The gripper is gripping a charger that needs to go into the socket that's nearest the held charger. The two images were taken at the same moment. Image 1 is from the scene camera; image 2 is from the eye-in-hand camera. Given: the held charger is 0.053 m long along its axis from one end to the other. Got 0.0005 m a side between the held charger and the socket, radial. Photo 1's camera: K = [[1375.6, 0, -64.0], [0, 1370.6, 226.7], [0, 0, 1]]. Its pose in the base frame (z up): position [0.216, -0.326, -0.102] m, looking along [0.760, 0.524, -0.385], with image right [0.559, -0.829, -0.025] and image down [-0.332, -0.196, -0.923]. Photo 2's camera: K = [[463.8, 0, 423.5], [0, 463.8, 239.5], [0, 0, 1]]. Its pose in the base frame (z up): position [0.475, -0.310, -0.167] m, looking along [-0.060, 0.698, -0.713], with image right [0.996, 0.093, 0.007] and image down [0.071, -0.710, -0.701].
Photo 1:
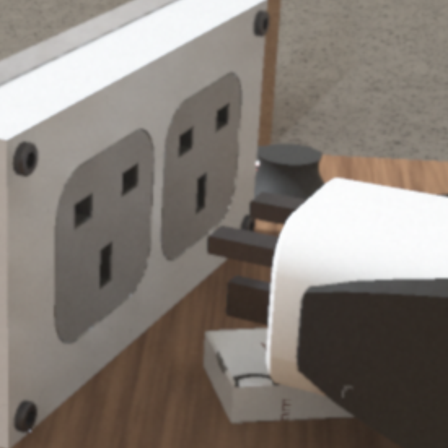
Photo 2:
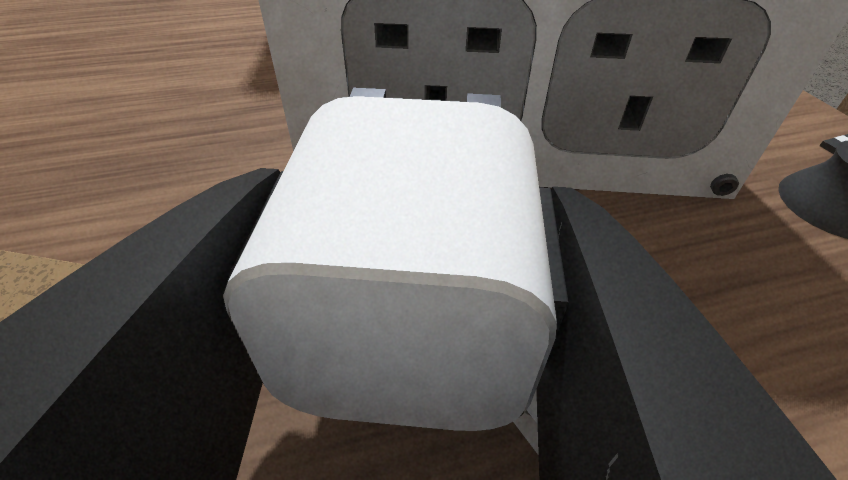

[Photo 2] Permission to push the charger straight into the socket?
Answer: Yes. It's lined up and straight, so push it straight in.
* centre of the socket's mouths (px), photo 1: (106, 234)
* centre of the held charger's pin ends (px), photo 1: (231, 262)
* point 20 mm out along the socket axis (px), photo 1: (190, 253)
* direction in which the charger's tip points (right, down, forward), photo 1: [-0.83, -0.19, 0.52]
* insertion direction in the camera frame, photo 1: [-0.83, -0.20, 0.52]
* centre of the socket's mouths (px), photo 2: (436, 76)
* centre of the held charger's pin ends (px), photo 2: (425, 141)
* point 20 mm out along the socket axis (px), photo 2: (429, 117)
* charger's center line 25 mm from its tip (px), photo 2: (413, 222)
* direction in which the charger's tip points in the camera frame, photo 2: [0.09, -0.71, 0.70]
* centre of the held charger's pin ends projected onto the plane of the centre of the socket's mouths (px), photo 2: (436, 76)
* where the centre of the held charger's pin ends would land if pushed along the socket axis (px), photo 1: (106, 235)
